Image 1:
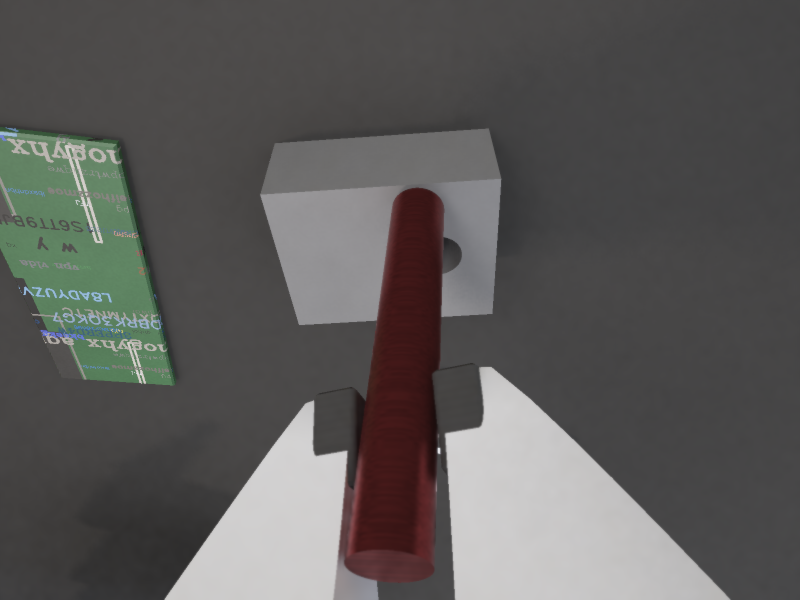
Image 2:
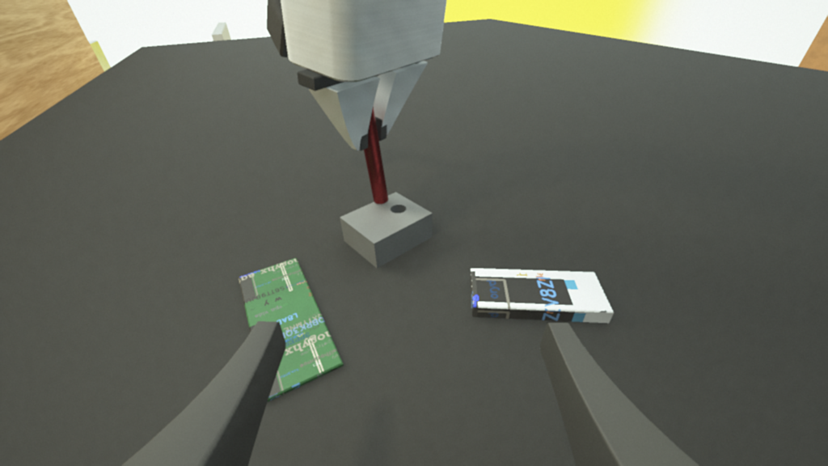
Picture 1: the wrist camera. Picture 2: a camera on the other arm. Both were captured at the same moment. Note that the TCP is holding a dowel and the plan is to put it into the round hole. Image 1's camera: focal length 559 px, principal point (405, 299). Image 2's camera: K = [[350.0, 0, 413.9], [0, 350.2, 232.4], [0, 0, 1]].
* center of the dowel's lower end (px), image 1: (418, 209)
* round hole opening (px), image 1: (437, 256)
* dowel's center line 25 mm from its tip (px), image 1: (410, 298)
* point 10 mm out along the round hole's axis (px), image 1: (439, 287)
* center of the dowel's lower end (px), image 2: (381, 200)
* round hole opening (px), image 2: (398, 208)
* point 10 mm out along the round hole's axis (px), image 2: (397, 196)
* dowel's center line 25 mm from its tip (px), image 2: (375, 168)
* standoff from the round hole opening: 2 mm
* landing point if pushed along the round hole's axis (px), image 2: (381, 202)
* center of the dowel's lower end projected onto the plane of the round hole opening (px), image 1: (417, 203)

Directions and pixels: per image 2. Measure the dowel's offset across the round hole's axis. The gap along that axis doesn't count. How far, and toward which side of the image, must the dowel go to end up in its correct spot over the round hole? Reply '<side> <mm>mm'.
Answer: right 11mm

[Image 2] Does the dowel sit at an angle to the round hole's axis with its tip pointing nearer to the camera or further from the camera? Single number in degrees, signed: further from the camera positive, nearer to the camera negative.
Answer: 3

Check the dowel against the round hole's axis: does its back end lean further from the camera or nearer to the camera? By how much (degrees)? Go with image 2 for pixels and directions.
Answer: 3° nearer

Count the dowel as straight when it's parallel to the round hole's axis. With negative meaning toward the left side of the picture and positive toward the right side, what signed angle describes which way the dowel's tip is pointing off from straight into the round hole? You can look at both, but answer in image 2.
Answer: +4°

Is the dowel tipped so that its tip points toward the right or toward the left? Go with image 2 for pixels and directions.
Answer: Its tip points toward the right.

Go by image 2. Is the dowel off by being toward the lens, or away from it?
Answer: Away from the lens, 10 mm.

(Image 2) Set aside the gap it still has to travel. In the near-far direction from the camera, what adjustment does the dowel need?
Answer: Move it nearer the camera.
